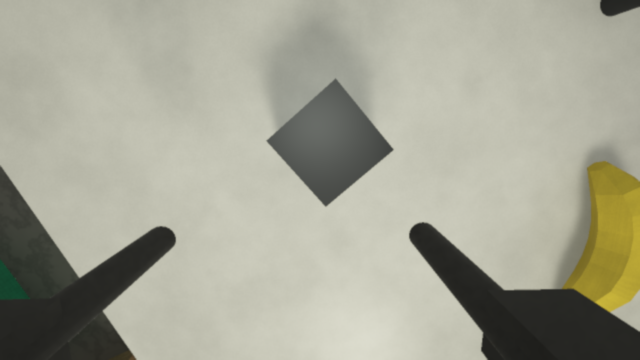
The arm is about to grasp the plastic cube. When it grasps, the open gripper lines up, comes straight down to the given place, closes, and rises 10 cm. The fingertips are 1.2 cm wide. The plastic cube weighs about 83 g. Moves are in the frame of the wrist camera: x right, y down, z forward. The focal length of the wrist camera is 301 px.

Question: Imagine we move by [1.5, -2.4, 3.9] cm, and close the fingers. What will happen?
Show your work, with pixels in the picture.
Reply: Open fingertips: [235, 183] and [414, 181]
Their height above the table: 2.3 cm
Way in: clear.
The fingers overlap it by 2.2 cm from their tips.
They meet a corner or a slope.
That's too steep for friction to hold.
Answer: It slips out as the fingers close.

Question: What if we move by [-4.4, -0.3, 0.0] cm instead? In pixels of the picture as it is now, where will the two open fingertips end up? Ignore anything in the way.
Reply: [78, 230] and [311, 227]

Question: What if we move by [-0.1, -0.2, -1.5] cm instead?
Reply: [155, 239] and [416, 235]

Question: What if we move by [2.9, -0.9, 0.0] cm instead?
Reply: [241, 218] and [472, 214]

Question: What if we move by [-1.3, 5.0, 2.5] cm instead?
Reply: [174, 323] and [371, 319]

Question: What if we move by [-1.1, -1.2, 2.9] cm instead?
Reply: [182, 205] and [374, 202]

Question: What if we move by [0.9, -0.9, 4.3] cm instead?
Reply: [225, 208] and [401, 206]

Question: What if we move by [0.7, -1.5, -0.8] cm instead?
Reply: [184, 207] and [430, 203]

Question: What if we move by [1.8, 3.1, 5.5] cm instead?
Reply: [246, 270] and [411, 267]
